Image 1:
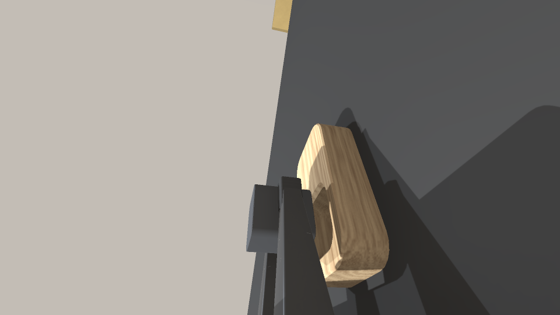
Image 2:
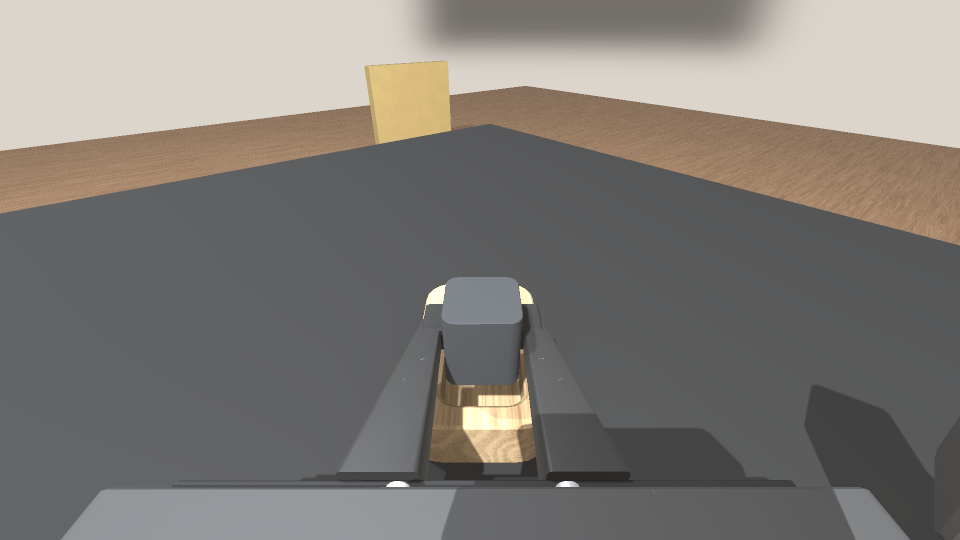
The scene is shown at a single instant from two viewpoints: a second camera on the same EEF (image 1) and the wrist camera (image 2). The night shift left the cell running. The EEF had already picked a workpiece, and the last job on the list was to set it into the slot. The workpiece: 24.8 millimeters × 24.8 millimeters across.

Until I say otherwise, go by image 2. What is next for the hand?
It's lined up and straight, so push it straight in.
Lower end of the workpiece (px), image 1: (305, 222)
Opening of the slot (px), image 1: (316, 223)
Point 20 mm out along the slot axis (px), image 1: (276, 219)
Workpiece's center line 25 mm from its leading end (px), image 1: (254, 218)
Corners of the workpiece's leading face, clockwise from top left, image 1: (310, 186), (317, 236), (300, 257), (297, 211)
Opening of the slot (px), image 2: (482, 368)
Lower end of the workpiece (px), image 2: (482, 358)
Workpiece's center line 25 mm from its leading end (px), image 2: (482, 302)
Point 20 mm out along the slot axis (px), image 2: (482, 327)
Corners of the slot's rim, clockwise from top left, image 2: (445, 341), (518, 340), (526, 402), (438, 402)
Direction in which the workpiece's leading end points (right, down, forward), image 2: [0.00, 0.84, 0.54]
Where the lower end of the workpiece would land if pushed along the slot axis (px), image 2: (482, 368)
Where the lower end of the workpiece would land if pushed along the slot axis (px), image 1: (316, 223)
